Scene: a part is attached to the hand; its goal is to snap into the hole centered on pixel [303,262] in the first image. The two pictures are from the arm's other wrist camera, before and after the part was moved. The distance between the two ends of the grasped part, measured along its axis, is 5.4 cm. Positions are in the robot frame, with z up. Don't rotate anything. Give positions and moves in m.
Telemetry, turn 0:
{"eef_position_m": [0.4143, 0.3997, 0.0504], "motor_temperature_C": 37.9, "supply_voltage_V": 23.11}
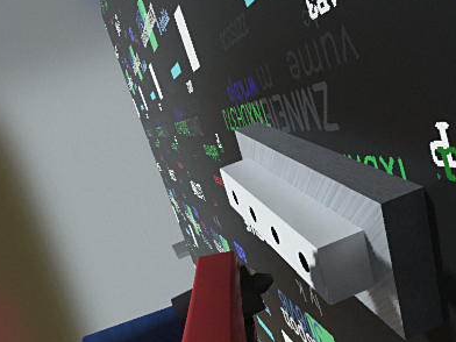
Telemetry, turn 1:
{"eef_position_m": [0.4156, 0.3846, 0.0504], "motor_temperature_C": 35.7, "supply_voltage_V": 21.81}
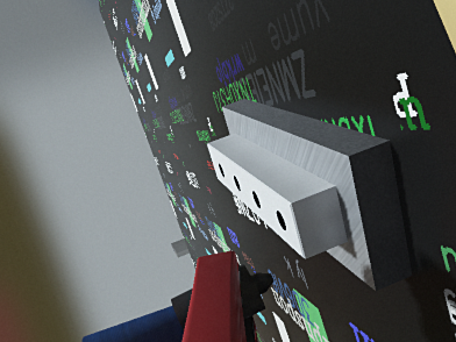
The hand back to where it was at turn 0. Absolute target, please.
[0.4143, 0.3997, 0.0504]
